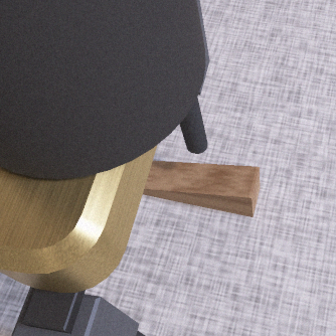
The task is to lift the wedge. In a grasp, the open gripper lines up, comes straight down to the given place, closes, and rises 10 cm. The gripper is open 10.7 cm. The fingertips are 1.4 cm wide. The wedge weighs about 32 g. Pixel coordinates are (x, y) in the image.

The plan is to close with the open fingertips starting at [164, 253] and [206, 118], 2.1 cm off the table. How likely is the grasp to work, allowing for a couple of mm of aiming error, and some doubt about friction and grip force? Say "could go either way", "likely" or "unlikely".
could go either way
